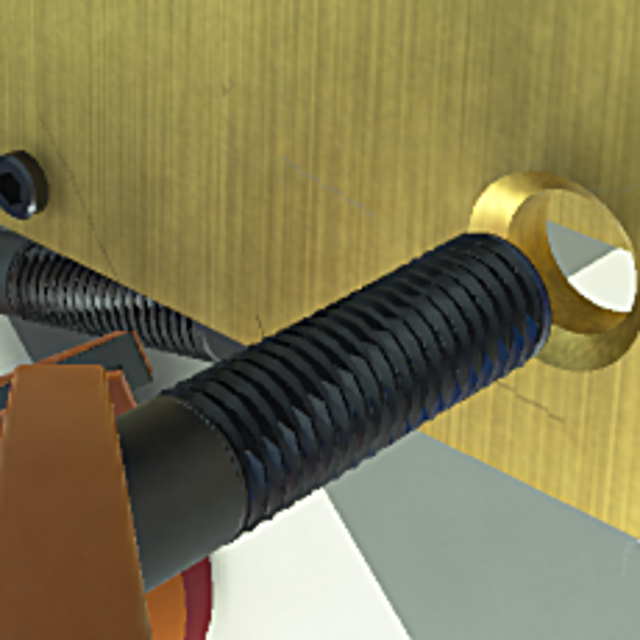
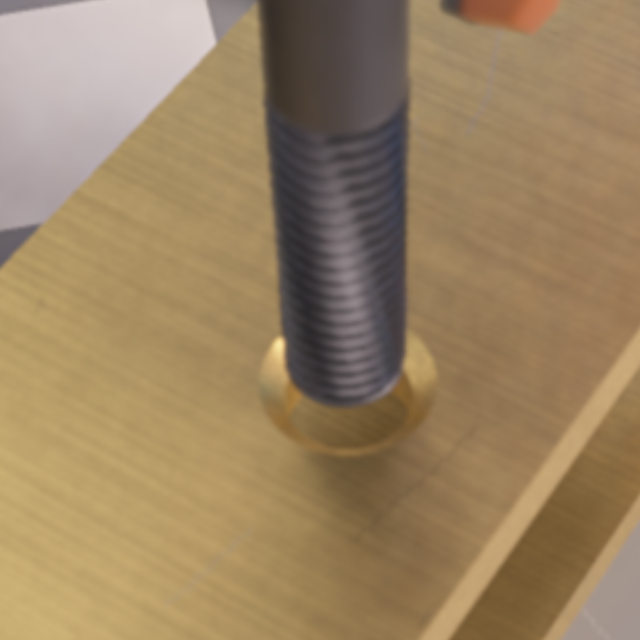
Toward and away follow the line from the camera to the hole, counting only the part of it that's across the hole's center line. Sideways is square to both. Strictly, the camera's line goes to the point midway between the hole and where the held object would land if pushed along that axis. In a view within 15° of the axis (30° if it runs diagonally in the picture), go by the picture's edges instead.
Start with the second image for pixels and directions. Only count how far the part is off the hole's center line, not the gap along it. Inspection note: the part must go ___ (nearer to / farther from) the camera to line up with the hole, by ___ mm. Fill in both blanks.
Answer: Farther from, 1.5 mm
